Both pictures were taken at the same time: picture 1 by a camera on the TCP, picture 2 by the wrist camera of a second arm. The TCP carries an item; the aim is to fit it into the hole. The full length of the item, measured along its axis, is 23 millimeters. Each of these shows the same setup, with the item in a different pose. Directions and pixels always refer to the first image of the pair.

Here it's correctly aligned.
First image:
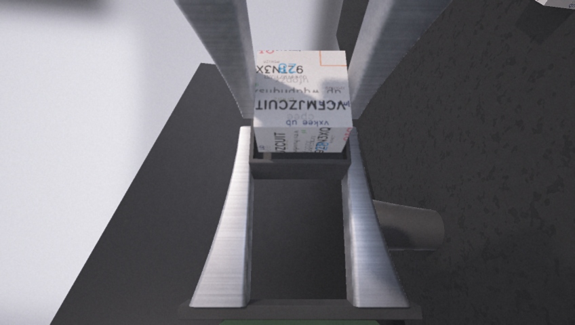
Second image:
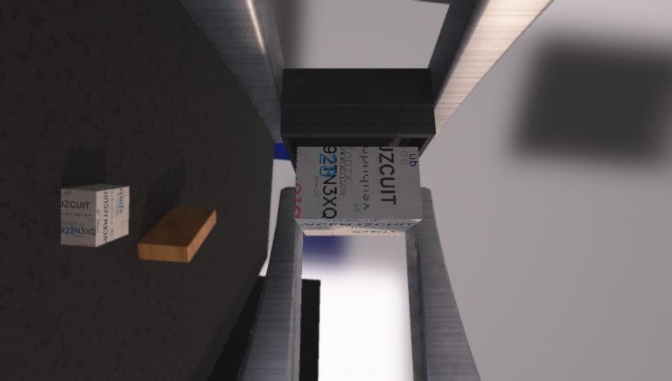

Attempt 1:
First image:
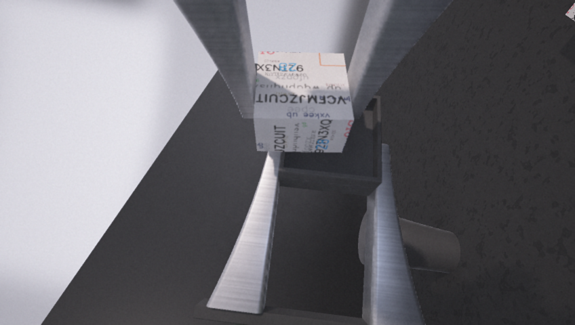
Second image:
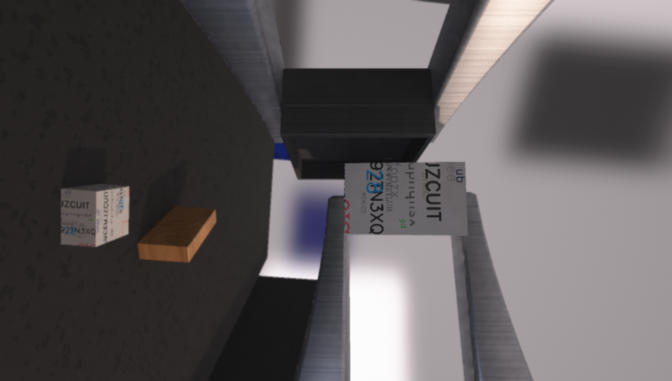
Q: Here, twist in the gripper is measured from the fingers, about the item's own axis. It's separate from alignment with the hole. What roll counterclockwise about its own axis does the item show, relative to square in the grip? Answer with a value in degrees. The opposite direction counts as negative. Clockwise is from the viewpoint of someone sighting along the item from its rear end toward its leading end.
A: 0
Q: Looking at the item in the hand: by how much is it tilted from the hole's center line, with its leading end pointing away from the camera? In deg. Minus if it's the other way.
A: -8
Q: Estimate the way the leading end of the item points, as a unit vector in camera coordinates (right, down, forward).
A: [-0.03, 0.51, 0.86]

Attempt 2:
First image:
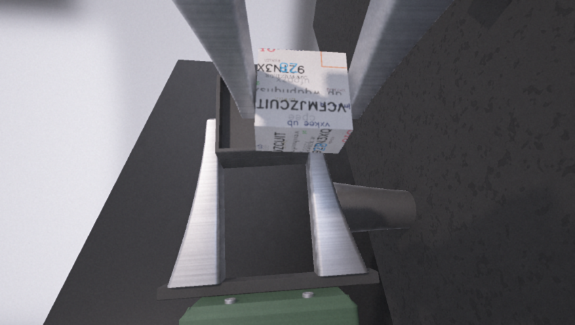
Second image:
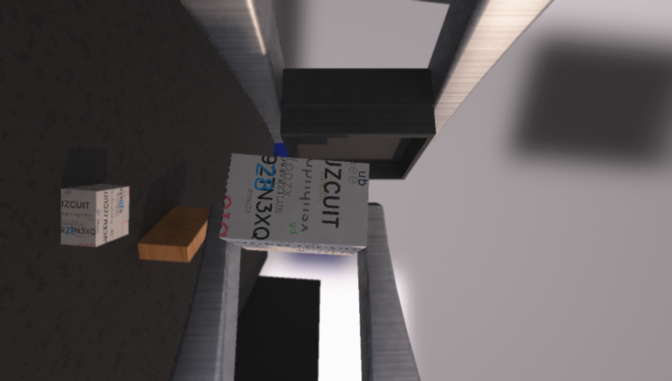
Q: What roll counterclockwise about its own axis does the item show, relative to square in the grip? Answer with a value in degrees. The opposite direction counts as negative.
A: 0
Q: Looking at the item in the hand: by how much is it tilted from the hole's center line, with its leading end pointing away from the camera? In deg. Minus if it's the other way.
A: 0
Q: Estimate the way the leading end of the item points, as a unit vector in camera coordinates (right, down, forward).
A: [-0.08, 0.37, 0.93]

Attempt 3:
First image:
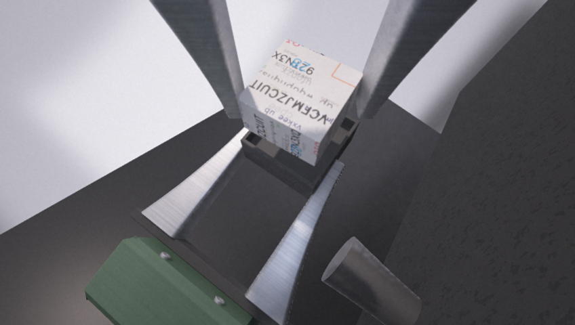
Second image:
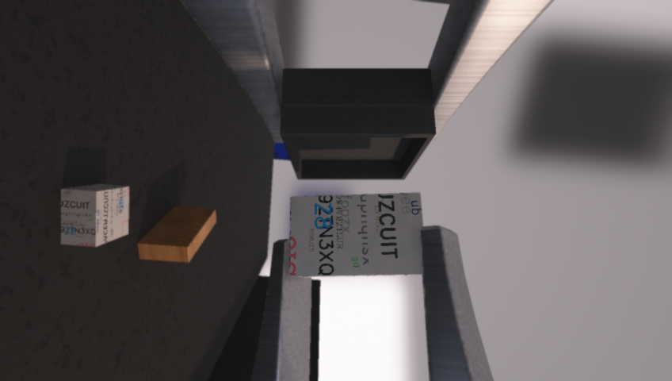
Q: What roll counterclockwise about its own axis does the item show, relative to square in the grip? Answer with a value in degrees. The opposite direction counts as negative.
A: -31
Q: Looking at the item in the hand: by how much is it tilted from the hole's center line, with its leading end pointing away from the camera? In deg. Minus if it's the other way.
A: -1
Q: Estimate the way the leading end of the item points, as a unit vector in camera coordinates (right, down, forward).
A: [0.01, 0.40, 0.92]
